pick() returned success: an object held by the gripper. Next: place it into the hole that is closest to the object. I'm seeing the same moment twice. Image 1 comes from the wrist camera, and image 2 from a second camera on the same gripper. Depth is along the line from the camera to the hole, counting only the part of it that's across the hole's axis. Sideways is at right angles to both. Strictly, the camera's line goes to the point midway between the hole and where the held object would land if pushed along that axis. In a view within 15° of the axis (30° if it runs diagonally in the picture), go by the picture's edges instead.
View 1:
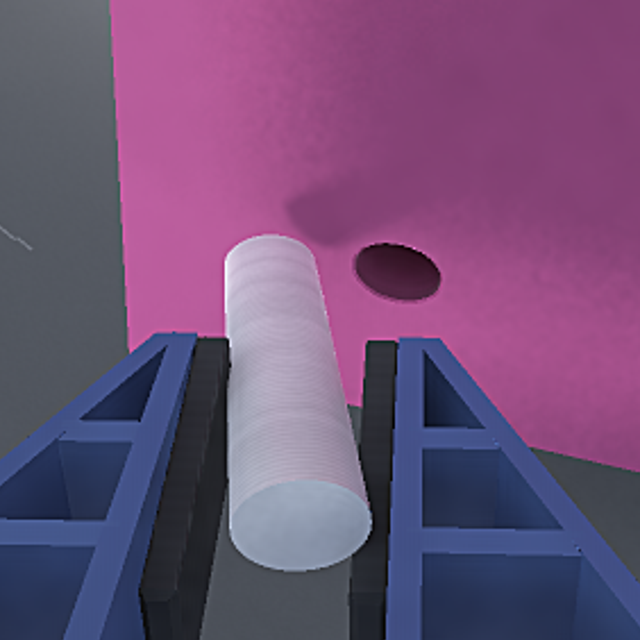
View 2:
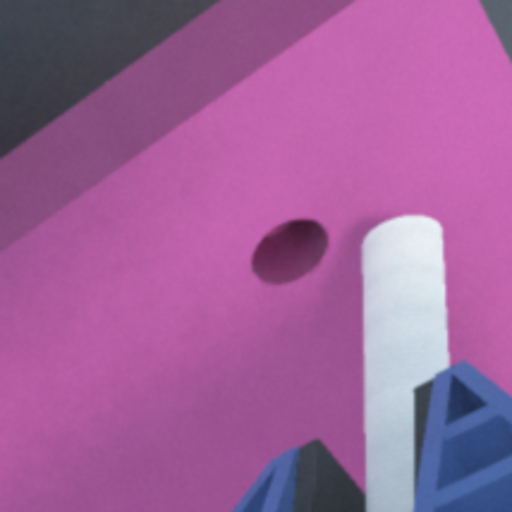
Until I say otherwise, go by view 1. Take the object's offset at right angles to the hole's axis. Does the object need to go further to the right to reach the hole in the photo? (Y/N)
Y
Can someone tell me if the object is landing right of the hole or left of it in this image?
It's landing left of it.
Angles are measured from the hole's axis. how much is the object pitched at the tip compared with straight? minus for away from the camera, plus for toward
-23°
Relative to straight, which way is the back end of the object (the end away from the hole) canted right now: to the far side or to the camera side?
Camera side
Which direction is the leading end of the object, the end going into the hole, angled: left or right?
left
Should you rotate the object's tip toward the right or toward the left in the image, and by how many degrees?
Toward the right, 14°
